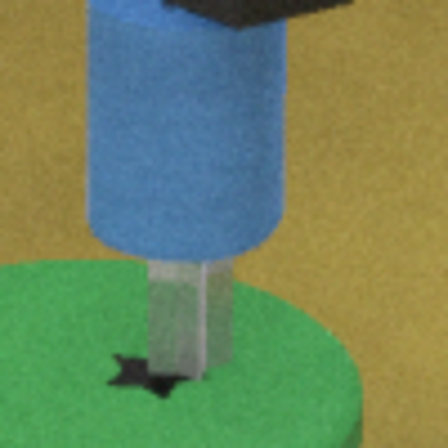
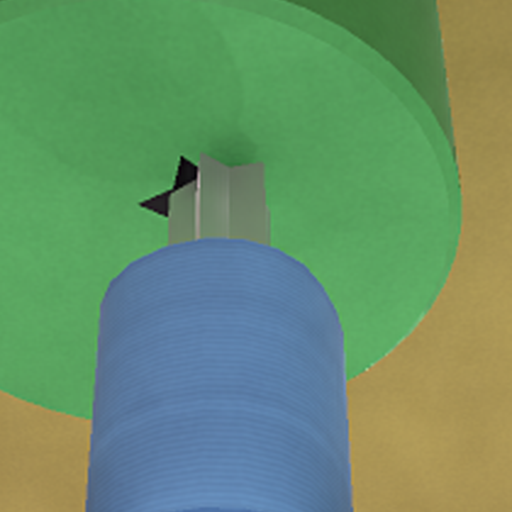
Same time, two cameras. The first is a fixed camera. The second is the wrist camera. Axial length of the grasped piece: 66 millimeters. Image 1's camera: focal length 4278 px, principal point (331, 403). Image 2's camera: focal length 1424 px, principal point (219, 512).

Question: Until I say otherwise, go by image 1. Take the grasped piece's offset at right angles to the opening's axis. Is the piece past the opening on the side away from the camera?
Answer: Yes
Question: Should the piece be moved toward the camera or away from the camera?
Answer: toward the camera
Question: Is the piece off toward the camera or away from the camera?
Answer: away from the camera
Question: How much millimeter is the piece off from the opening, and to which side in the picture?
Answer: 4.0 mm to the right
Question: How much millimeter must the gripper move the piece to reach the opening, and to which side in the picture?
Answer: 4.0 mm to the left
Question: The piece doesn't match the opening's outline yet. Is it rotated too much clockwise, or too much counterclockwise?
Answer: It's rotated too much counterclockwise.
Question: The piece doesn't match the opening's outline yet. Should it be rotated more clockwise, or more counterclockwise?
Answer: It should be rotated more clockwise.
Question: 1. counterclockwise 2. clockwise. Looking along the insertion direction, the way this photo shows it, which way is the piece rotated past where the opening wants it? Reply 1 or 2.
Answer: 1
